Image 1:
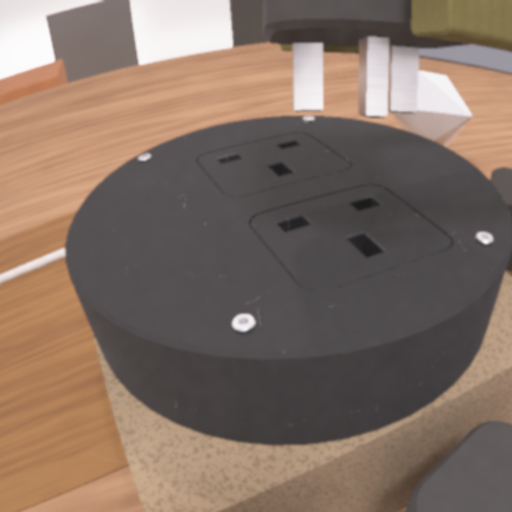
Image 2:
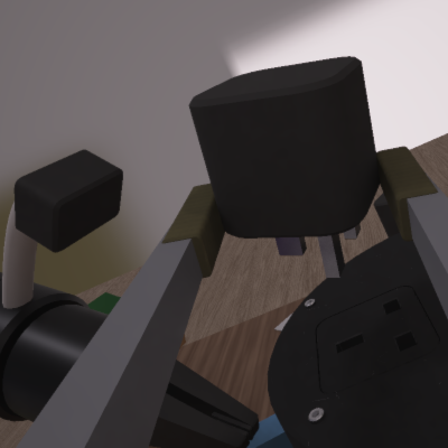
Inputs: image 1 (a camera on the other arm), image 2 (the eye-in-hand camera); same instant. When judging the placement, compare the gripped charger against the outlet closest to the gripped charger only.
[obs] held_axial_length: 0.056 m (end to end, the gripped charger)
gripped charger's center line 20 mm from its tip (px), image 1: (365, 22)
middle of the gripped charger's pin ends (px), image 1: (363, 114)
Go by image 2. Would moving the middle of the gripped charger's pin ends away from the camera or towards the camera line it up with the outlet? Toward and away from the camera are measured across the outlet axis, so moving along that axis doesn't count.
towards
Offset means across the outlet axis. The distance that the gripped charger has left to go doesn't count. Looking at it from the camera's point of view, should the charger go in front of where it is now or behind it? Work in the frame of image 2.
front
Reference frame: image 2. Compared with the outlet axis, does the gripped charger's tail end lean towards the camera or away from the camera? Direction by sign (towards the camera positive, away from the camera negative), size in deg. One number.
9
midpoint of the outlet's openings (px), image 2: (370, 333)
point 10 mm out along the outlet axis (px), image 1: (350, 194)
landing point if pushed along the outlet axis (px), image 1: (358, 238)
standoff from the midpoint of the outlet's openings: 32.3 mm
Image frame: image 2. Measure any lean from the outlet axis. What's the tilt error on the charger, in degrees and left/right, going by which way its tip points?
12° left
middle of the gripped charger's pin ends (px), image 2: (315, 253)
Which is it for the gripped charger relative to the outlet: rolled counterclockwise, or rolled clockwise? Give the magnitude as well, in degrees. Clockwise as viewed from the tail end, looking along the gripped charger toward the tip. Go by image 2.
clockwise, 22°
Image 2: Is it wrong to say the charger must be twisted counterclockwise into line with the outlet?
No
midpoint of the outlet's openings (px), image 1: (349, 229)
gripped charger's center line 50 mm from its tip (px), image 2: (281, 96)
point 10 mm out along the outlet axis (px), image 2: (358, 307)
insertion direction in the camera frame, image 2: [0.42, 0.89, 0.19]
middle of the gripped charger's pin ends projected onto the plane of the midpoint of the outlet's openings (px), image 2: (357, 338)
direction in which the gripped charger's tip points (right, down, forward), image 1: [0.00, 0.87, 0.50]
